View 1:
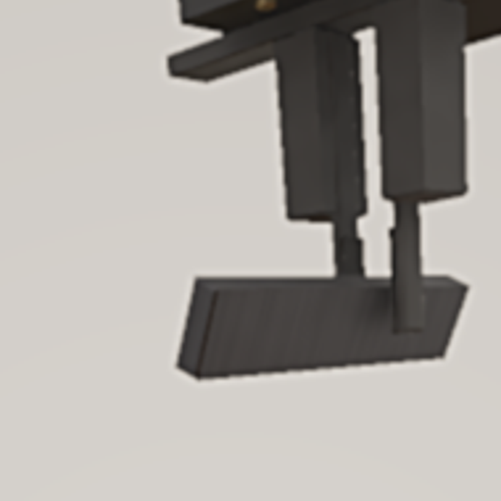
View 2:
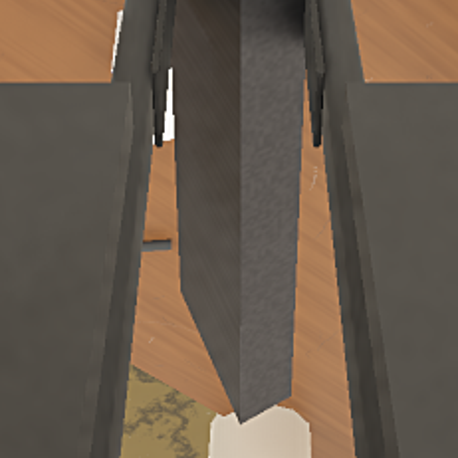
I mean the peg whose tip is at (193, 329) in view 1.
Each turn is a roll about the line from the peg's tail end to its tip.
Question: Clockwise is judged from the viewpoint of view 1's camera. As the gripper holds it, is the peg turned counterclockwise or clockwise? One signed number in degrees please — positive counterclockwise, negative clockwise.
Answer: -27
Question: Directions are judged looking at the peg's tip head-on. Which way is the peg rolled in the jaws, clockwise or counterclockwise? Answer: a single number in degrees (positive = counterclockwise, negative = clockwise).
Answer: -27
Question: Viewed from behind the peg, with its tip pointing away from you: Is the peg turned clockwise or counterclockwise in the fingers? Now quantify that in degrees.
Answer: 27 degrees counterclockwise
